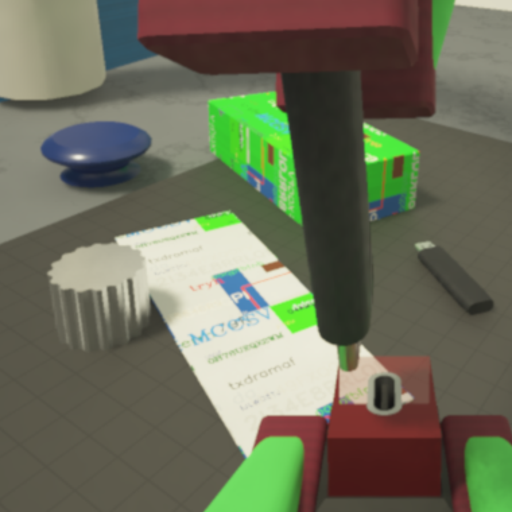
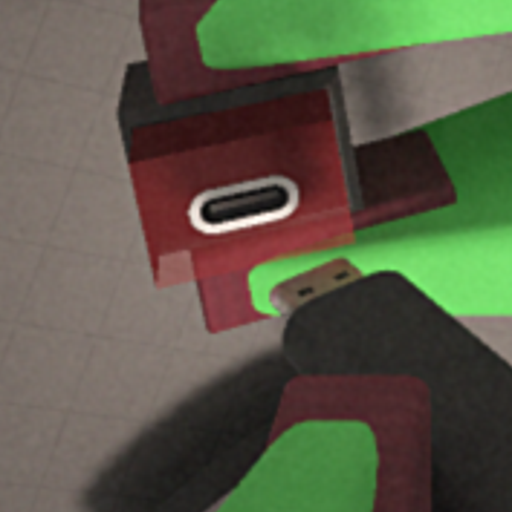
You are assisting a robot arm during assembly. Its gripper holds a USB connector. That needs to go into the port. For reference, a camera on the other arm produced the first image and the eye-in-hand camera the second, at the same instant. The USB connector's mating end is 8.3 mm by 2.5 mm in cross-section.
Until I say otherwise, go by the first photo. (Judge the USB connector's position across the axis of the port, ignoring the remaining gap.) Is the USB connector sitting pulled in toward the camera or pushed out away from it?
Pulled in toward the camera, 5.0 mm.
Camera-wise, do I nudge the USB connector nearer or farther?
farther
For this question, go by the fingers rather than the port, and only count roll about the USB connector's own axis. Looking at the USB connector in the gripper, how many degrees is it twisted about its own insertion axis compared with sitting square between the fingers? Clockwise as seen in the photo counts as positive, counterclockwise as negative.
-4.7°
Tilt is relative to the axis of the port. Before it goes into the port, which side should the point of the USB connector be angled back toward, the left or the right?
It should be angled back toward the left.
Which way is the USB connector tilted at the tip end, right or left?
Right
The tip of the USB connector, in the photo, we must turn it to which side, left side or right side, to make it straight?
left
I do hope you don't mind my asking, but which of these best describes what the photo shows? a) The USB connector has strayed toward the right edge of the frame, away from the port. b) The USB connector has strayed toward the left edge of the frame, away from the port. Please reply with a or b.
b
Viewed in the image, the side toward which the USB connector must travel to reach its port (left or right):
Right
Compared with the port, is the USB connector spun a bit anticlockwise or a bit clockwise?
clockwise
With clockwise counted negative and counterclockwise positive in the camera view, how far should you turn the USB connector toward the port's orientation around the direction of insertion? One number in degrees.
+3.3°
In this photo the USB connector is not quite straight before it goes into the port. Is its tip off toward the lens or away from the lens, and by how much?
Away from the lens, 23.0°
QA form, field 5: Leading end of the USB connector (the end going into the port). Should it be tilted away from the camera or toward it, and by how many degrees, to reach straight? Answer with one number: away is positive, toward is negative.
-23.0°
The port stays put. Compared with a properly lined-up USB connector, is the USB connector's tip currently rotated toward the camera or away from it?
The tip is rotated 23.0° away from the camera.
